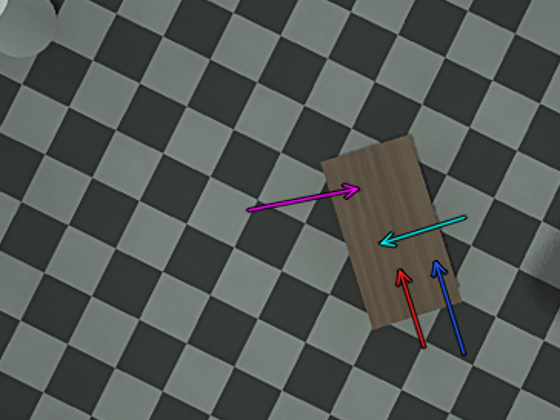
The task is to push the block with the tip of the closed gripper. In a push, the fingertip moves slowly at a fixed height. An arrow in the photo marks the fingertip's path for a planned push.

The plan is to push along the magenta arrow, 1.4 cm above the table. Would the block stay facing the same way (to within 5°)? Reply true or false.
false
